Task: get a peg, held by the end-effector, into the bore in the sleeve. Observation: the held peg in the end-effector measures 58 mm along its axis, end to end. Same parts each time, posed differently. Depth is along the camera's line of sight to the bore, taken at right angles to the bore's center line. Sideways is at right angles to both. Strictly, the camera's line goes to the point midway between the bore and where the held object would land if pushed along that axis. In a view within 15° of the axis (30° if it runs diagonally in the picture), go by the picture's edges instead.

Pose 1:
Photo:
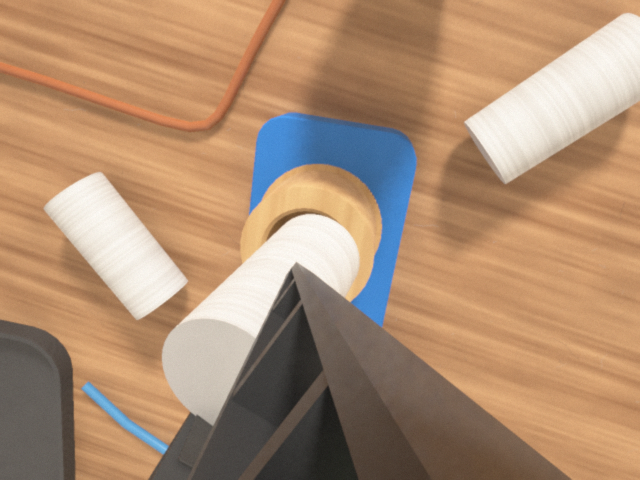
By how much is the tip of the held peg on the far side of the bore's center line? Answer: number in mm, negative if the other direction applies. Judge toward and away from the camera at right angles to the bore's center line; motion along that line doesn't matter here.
-4.8
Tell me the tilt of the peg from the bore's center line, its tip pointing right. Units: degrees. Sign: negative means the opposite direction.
7.5
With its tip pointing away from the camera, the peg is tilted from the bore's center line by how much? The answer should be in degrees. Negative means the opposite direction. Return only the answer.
-8.1
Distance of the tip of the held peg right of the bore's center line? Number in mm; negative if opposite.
3.2
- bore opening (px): (306, 253)
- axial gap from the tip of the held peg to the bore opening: 11.3 mm

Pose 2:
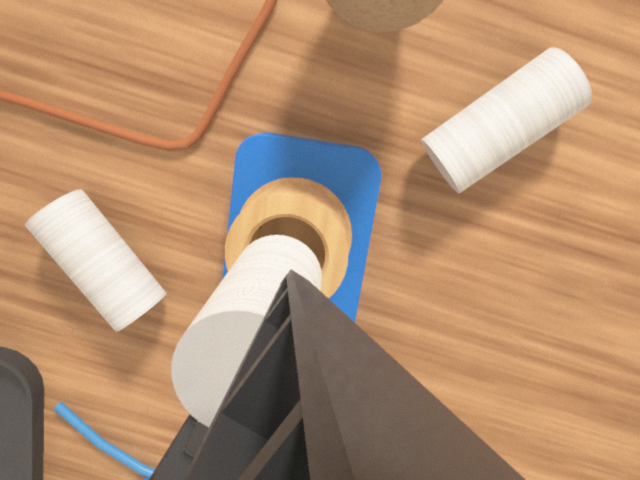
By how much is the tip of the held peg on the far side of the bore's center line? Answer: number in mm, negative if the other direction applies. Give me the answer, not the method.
0.0
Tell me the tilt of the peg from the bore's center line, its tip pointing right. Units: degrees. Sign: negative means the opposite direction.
0.1
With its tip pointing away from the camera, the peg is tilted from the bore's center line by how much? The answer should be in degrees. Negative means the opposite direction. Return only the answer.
0.0
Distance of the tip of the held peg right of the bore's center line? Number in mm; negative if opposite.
0.1
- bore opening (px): (286, 255)
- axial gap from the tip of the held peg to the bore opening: 23.7 mm

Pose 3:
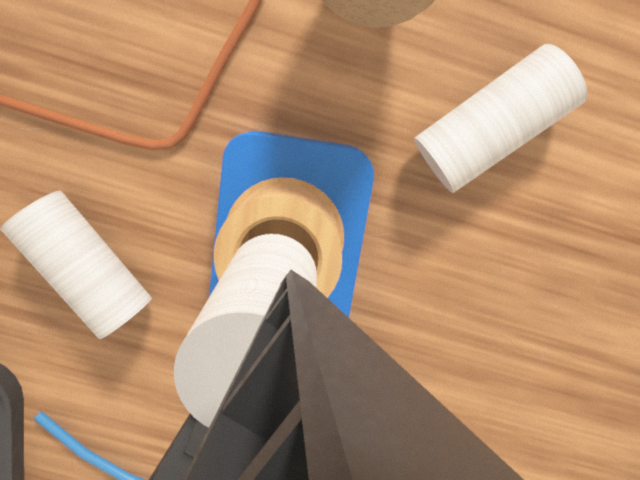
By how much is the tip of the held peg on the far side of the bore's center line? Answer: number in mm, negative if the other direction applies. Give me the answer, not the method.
0.0
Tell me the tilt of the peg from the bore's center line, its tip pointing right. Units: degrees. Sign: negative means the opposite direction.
0.0
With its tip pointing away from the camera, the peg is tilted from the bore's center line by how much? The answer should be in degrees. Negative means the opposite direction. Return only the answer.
0.0
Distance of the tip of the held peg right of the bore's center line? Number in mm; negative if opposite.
0.0
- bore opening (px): (277, 259)
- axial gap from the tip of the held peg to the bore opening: 17.5 mm

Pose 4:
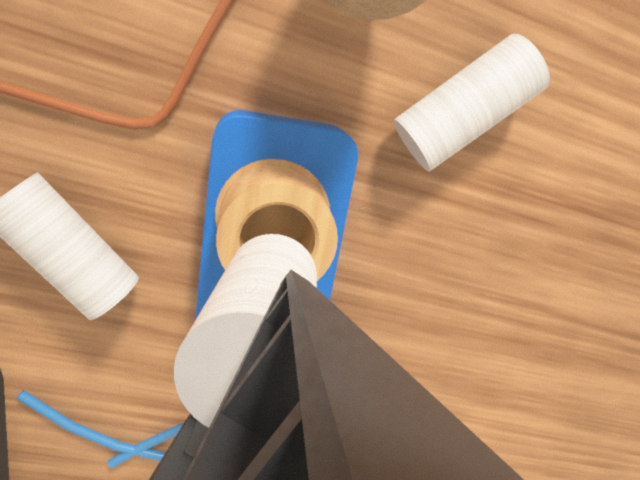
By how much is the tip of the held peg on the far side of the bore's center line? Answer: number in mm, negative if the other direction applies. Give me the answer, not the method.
-0.4
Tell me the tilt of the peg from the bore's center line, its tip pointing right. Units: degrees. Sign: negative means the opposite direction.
7.6
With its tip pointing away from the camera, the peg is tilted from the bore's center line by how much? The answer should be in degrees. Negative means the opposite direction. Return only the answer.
7.3
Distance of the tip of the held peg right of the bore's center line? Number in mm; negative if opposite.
-3.3
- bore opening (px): (277, 242)
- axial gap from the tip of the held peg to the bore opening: 28.8 mm

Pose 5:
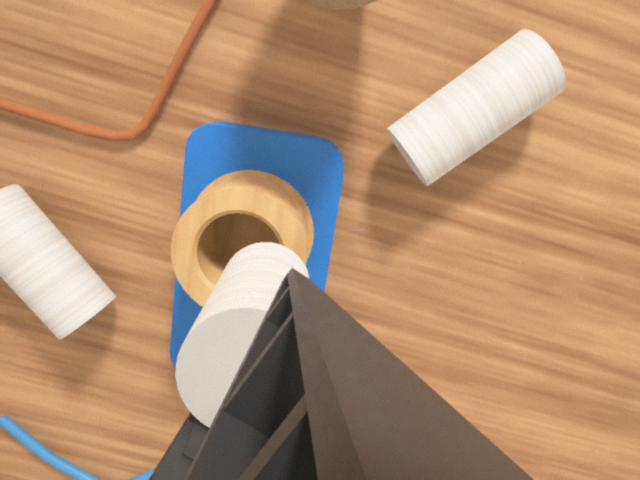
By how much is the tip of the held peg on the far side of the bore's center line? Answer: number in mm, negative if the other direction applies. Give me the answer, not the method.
2.1
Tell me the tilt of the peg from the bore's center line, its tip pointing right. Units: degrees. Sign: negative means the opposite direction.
-1.0
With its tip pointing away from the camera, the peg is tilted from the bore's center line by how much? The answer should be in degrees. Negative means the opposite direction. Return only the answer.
4.1
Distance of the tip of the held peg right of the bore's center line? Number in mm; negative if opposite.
11.6
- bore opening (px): (238, 255)
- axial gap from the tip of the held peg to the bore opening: 9.6 mm

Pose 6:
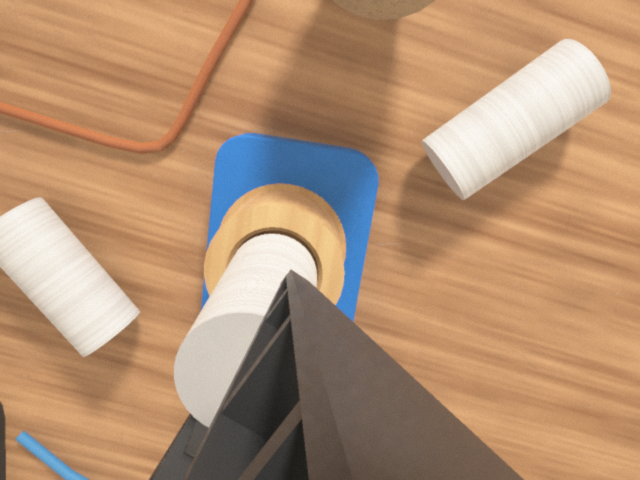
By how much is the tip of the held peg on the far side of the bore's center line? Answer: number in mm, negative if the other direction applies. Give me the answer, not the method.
-0.2
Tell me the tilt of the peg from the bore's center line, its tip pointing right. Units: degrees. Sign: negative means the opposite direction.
0.0
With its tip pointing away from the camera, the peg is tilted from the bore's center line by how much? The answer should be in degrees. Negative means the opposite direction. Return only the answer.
-0.1
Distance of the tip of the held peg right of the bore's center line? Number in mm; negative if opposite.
-0.1
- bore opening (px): (274, 274)
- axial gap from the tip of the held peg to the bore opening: 2.7 mm

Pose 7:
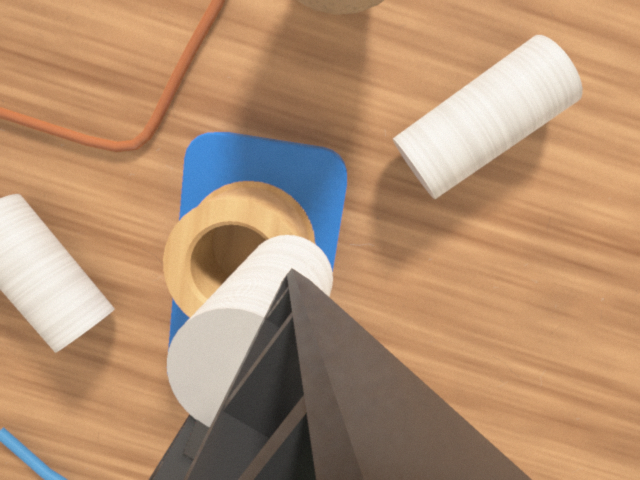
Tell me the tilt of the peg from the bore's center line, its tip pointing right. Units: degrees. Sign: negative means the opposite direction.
3.3
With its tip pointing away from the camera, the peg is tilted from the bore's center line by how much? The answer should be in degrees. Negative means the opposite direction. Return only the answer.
-2.8
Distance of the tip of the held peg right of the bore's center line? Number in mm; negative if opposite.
16.5
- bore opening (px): (232, 269)
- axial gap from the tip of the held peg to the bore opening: 1.5 mm

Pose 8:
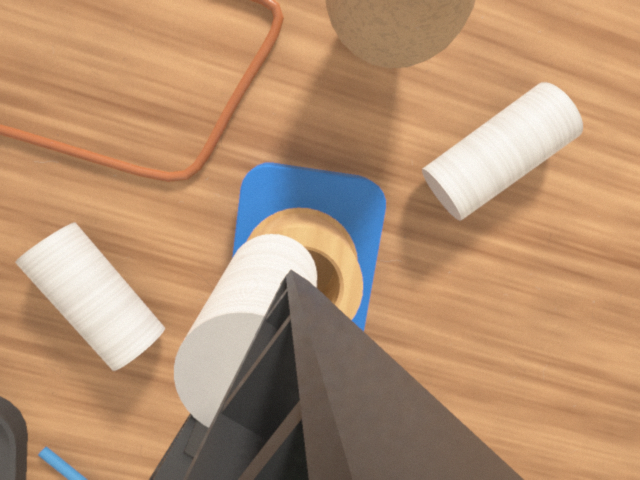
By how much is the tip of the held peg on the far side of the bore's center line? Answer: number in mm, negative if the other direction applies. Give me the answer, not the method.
-9.9
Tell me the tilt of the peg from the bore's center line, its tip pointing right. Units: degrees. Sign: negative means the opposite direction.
3.1
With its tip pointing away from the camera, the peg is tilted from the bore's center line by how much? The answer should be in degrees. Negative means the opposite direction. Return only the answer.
-2.8
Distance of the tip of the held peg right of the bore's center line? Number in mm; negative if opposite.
-9.4
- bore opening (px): (301, 288)
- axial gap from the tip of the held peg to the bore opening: 19.8 mm
